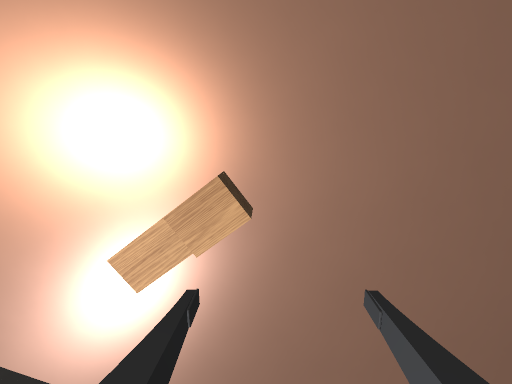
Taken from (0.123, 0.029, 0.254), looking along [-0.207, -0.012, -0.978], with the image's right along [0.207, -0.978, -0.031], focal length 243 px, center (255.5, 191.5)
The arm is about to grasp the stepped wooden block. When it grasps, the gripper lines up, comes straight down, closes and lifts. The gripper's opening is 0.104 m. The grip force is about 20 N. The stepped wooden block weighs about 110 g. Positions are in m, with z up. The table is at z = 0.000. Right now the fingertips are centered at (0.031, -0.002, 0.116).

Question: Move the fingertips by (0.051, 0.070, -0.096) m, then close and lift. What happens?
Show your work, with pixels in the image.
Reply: Open fingertips: (162, 175) and (269, 174)
Their height above the table: 0.021 m
Way in: clear.
The fingers overlap it by 0.016 m from their tips.
They only catch its edge, so the first finger pushes it aside.
Answer: A finger catches its edge, and pushes it aside.

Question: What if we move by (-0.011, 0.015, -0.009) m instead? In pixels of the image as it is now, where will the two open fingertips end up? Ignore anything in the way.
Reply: (179, 296) and (332, 297)

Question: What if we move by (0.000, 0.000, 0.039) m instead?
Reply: (178, 346) and (397, 349)
